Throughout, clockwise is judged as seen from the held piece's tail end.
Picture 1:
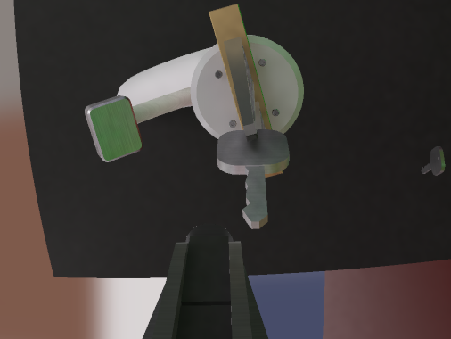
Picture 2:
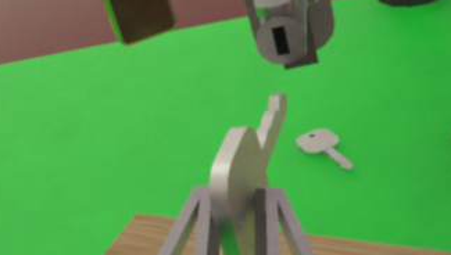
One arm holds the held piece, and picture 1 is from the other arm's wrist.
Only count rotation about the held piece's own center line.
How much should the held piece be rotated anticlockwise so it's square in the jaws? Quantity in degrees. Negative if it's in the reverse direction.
-14
